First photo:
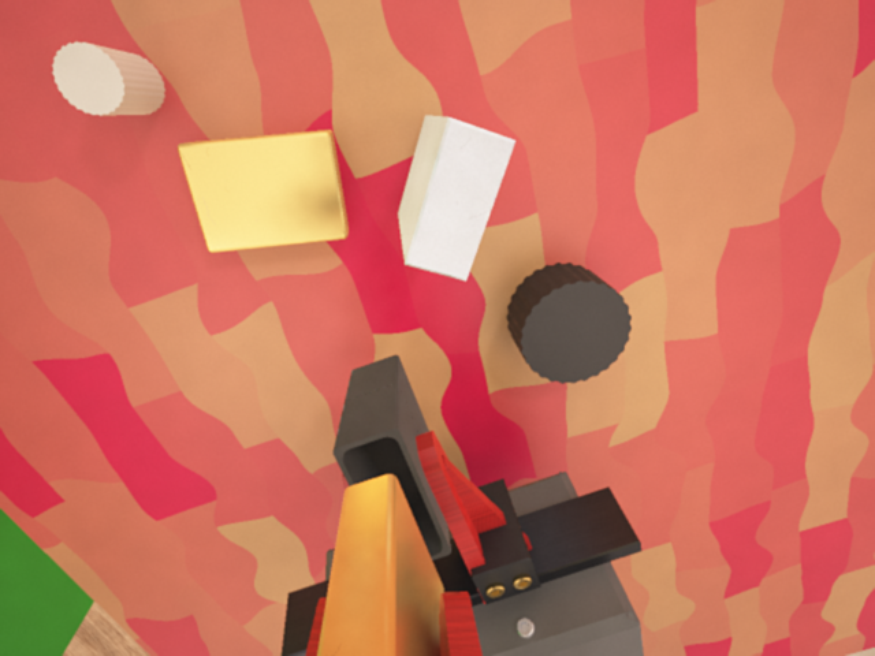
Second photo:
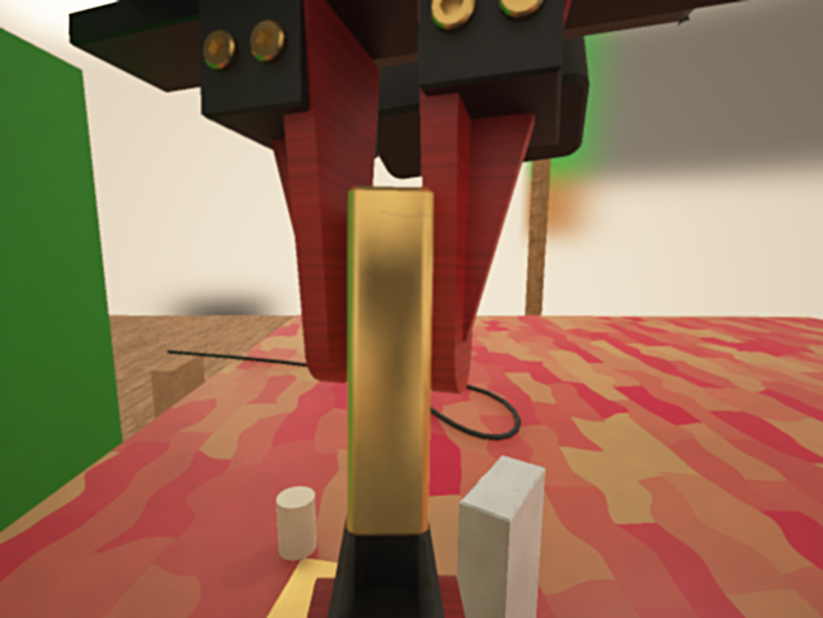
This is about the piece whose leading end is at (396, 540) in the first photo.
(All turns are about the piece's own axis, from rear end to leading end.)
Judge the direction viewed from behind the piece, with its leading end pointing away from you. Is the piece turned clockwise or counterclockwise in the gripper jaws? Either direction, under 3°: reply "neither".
counterclockwise
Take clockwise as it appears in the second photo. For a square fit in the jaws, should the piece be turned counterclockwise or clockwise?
clockwise
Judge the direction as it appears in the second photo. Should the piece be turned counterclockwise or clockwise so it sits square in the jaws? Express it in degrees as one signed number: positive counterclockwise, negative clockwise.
-20
